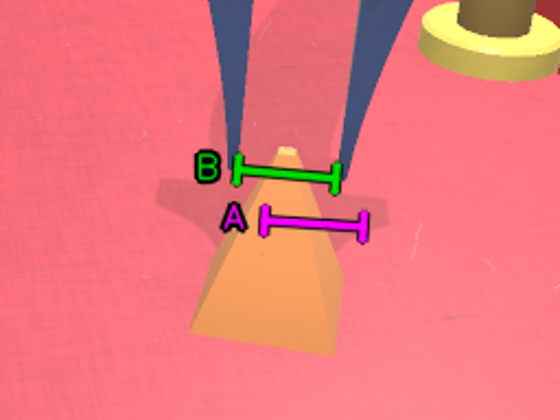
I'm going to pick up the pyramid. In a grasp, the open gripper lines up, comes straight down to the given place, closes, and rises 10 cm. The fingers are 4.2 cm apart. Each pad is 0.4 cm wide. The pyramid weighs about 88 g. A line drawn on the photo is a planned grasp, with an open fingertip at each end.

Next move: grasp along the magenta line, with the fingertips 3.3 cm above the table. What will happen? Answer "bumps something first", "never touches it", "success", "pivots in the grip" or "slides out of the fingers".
bumps something first
